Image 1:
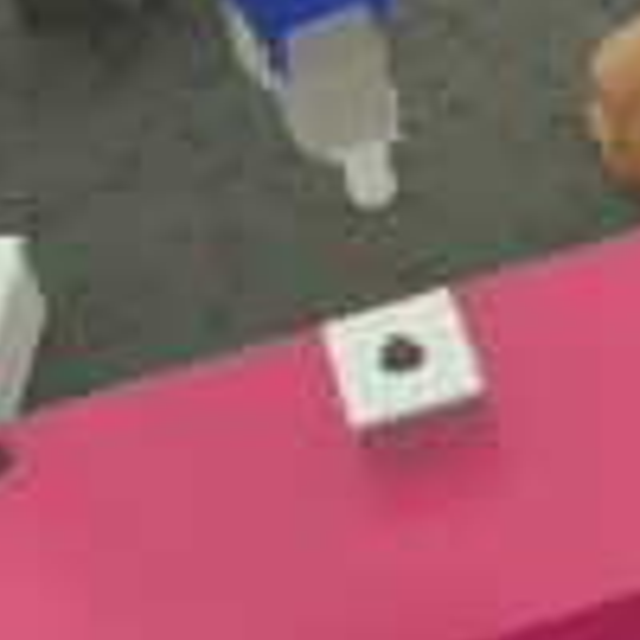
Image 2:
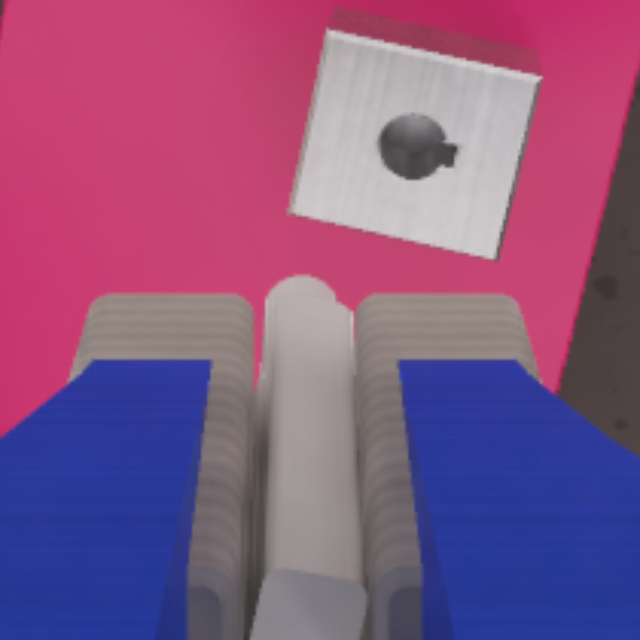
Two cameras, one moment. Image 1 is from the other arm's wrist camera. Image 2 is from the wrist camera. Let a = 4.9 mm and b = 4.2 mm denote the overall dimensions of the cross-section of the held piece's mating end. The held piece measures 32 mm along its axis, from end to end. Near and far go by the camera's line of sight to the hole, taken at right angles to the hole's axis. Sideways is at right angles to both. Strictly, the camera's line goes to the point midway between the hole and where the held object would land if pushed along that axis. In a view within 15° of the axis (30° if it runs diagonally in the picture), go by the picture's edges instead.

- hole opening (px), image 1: (401, 355)
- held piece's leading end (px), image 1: (374, 192)
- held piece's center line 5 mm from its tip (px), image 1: (362, 151)
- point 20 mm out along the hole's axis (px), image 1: (361, 215)
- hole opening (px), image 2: (412, 149)
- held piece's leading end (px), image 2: (301, 309)
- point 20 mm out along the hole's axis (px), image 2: (403, 254)
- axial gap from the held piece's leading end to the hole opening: 27.2 mm
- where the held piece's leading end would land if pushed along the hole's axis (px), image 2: (336, 155)
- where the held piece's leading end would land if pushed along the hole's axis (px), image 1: (429, 385)

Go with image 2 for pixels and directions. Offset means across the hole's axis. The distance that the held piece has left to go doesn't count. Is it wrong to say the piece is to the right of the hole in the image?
Yes

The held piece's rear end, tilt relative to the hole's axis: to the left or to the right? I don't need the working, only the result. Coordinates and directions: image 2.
right

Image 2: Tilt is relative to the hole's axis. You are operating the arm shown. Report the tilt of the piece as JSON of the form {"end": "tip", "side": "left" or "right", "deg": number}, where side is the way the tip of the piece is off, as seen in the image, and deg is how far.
{"end": "tip", "side": "left", "deg": 5}

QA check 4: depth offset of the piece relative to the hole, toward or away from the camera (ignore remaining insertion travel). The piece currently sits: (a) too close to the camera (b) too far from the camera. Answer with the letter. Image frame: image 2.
b

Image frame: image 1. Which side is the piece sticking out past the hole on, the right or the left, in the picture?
right

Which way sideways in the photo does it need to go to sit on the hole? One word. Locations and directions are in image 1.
left
